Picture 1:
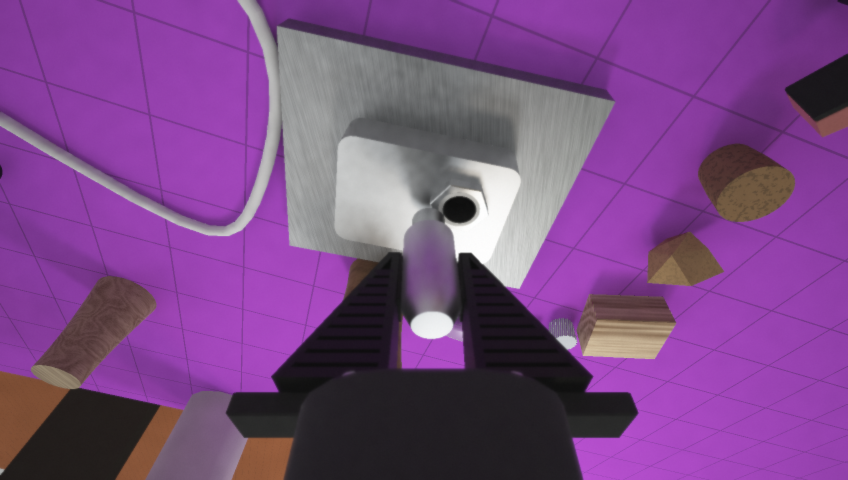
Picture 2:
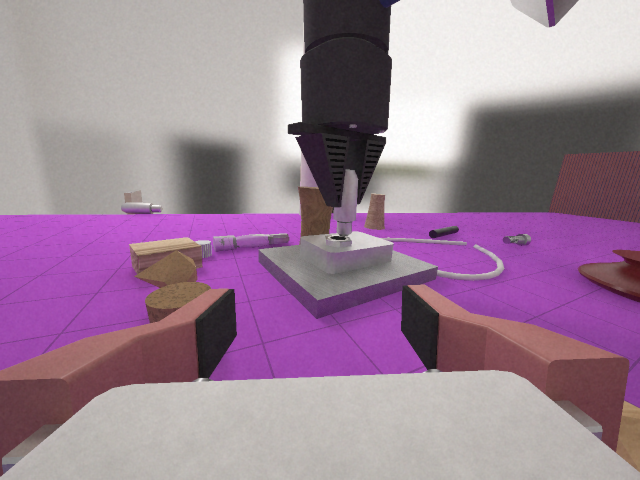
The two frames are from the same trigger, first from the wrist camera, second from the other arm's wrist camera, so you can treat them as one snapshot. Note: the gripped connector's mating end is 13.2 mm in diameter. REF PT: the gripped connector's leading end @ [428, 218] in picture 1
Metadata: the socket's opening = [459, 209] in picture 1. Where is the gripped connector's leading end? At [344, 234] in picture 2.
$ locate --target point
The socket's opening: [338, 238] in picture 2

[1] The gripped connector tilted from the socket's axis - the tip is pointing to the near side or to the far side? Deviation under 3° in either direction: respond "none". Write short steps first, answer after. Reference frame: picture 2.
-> If it were straight, the gripped connector would be seen about 77° from end-on
It's seen about 72° from end-on
Its tail end leans 77 - 72 = 5° to the near side, so its tip points to the far side
Answer: far side
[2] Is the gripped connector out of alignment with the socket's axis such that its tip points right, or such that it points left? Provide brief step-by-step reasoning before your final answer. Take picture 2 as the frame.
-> Tip at [344, 234]
50 mm back along its center line: [346, 175]
If it were straight, that would be at [349, 175]
The difference has a component of 2.6 px left
At about 1.23 px/mm, that's 2.6 / 1.23 = 2.1 mm
Its tail end leans asin(2.1 / 50) = 2° that way, so its tip points right
Answer: right
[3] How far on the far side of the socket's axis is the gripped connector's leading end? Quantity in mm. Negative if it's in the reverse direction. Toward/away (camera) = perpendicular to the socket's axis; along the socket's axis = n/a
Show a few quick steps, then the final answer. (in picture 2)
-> Picture 2: tip at [344, 234], socket at [338, 238]
Picture 1: tip at [428, 218], socket at [459, 209]
Let g be the gap along the axis, d the offset away from picture 2's camera, and s the offset to the right in picture 2
s ≈ 4.6 mm
In picture 2 it looks 3.5 mm out along the axis: 0.97 g + 0.24 d = 3.5
In picture 1 it looks -12.5 mm across the axis (right is positive): -0.78 d - 0.63 s = -12.5
Solving: g = 0.6 mm, d = 12.3 mm
Answer: 12.3
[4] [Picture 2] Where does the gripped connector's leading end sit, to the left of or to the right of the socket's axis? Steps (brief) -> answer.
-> Tip at [344, 234], socket at [338, 238]
Gap along the axis ≈ 0.6 mm
Pushed straight in, it lands at [344, 235]
Its miss has a component of 5.4 px right
Scale that way ≈ 1.18 px/mm
Offset = 5.4 / 1.18 = 4.6 mm
Answer: right
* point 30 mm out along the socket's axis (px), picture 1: [458, 261]
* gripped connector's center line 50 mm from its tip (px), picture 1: [431, 314]
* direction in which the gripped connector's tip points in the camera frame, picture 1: [-0.02, -0.63, 0.77]
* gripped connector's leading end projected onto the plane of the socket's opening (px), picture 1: [428, 217]
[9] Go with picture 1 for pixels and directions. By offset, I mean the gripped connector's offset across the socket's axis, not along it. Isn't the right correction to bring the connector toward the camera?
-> Yes
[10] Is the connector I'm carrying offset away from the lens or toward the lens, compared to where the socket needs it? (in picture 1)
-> It's offset away from the lens.
